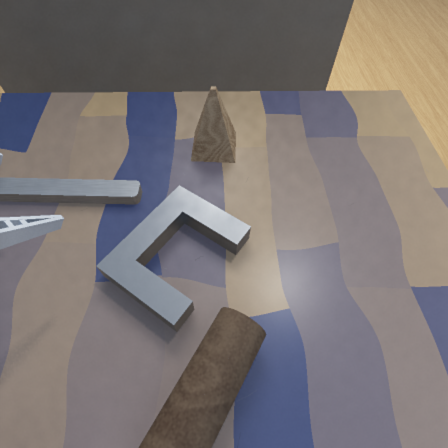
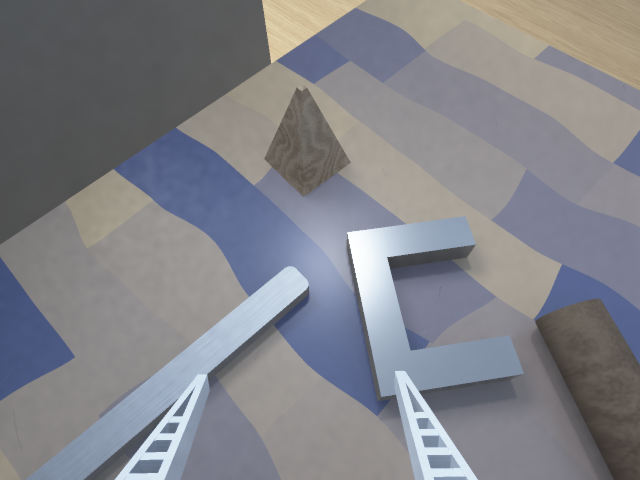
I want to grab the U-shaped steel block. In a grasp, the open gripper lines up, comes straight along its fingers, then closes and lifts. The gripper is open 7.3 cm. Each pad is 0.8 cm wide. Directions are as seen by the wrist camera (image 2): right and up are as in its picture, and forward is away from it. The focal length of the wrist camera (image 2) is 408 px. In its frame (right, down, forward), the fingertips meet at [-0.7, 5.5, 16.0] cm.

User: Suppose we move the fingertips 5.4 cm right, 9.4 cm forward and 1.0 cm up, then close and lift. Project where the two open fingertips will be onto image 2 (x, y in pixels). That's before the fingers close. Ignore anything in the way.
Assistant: [336, 313] and [453, 310]

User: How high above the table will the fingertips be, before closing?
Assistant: 0.2 cm

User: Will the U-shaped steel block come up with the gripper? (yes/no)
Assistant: no
